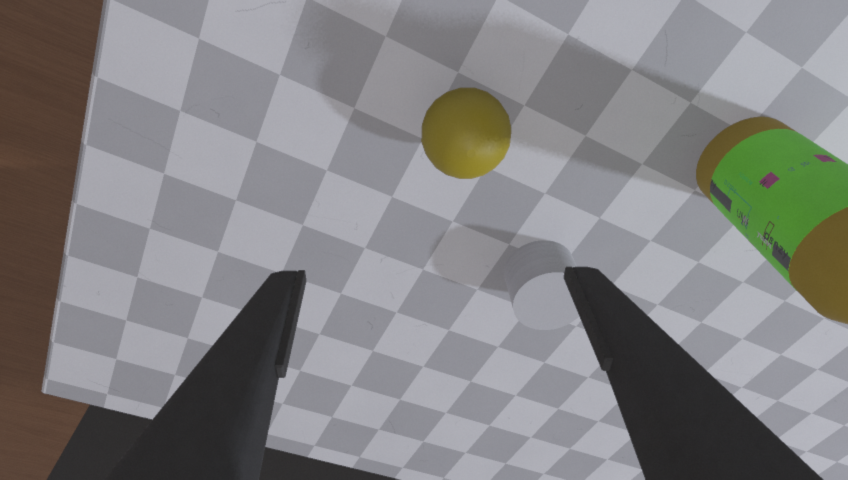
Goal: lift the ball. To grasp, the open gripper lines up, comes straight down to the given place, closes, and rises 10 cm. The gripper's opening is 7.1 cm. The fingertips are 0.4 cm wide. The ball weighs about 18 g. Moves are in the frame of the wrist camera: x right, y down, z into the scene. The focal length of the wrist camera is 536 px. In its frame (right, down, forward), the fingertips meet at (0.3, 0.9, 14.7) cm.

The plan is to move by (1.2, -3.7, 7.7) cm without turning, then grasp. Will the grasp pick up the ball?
No.

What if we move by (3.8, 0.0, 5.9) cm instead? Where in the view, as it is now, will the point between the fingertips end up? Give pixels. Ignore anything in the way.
(530, 263)

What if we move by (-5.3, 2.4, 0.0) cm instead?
(245, 361)

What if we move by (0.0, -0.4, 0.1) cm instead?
(435, 259)

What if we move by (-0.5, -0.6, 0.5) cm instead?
(418, 252)

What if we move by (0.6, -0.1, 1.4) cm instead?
(454, 266)

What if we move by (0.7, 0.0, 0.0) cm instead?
(462, 273)

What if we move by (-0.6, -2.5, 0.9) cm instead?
(415, 186)

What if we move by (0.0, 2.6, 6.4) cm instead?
(432, 330)
